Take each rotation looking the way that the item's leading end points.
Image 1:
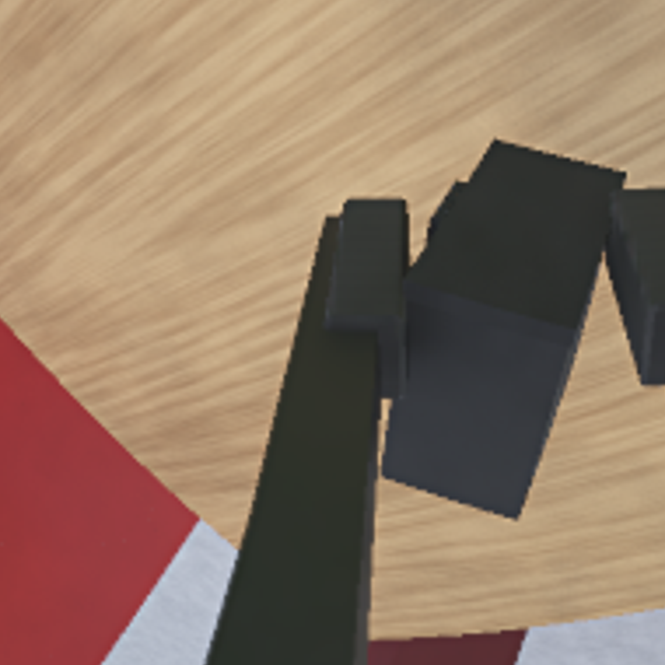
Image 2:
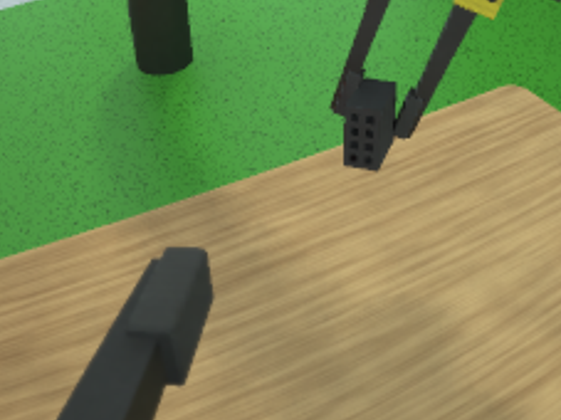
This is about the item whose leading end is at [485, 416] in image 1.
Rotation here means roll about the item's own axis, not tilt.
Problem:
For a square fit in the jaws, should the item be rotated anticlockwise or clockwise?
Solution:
anticlockwise

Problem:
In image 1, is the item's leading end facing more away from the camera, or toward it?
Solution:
away

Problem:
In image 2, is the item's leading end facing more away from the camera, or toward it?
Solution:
toward
